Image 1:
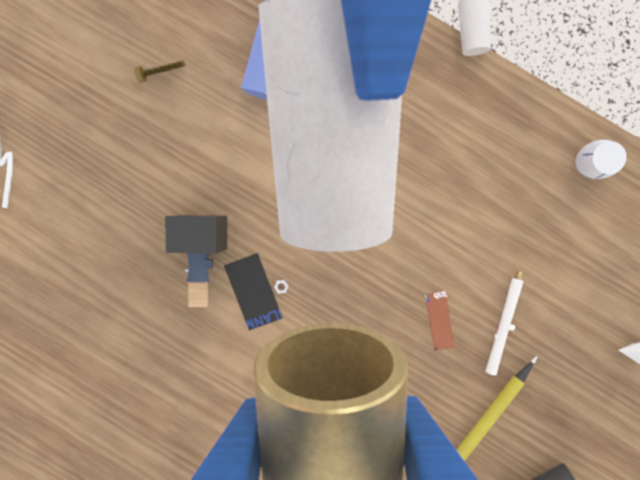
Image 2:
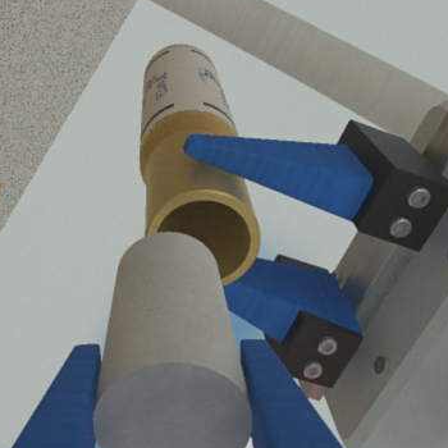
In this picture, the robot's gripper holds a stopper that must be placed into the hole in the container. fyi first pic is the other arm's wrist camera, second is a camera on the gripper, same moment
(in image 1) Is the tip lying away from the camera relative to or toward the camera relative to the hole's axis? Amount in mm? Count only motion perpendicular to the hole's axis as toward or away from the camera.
Away, 9.3 mm
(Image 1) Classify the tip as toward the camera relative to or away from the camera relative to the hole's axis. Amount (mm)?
Away, 9.3 mm
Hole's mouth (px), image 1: (330, 360)
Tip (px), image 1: (335, 231)
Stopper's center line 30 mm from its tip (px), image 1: (333, 43)
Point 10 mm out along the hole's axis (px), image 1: (329, 306)
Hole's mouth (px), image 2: (202, 242)
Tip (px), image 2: (167, 276)
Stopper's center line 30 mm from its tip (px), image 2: (171, 395)
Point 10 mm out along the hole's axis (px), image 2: (206, 268)
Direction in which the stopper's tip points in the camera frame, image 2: [0.00, -0.39, 0.92]
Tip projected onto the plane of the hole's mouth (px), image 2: (165, 224)
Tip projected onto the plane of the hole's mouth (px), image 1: (337, 331)
